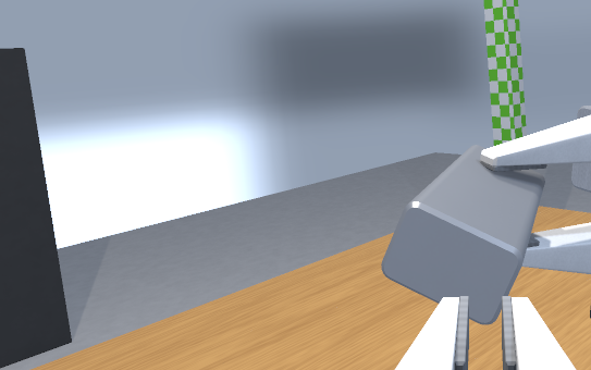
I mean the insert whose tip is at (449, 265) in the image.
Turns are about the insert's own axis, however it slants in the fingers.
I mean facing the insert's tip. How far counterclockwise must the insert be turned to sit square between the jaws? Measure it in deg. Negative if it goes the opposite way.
18.9
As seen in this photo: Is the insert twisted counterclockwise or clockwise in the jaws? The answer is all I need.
Clockwise
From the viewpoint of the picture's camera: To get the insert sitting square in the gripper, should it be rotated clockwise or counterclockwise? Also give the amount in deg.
Counterclockwise, 18.9°
